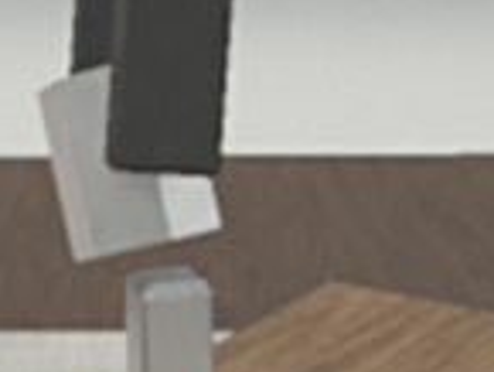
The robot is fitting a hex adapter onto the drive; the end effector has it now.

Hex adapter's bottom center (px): (147, 245)
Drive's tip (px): (168, 275)
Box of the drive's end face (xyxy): [131, 264, 206, 286]
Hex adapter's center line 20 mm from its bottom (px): (121, 134)
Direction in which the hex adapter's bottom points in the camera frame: [0.23, 0.97, -0.02]
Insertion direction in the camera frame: [0.01, 0.97, 0.25]
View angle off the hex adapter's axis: 89 degrees
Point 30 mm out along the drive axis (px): (168, 104)
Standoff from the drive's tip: 0.0043 m
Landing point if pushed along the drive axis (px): (147, 268)

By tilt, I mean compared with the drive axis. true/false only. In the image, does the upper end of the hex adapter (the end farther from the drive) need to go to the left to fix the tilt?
false

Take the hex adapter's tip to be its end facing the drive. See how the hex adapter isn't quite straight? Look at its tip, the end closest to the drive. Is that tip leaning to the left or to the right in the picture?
Right

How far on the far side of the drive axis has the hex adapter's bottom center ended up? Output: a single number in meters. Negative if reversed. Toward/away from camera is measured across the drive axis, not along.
0.0038

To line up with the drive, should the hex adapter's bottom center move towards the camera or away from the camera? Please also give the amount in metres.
0.0038 m towards

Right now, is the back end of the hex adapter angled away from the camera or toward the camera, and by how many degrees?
Away from the camera, 15 degrees
